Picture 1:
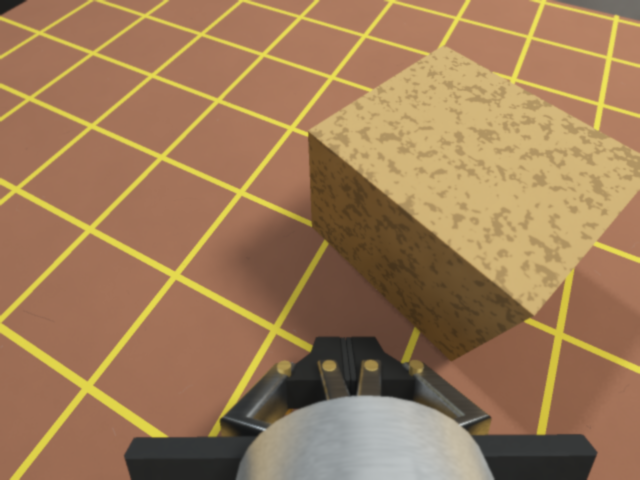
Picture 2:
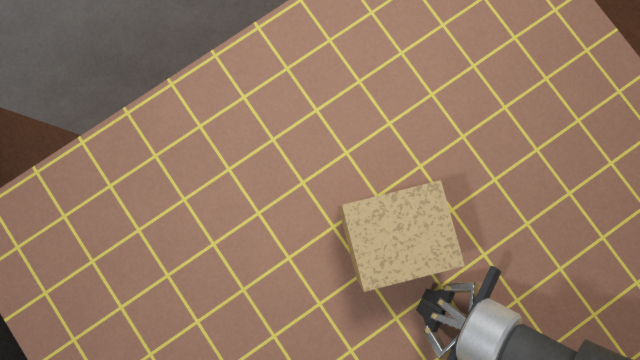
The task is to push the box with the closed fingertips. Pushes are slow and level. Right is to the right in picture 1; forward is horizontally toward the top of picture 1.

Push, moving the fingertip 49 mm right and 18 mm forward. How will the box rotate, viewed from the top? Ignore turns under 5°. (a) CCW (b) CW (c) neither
a

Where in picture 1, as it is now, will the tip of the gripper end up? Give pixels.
[460, 306]
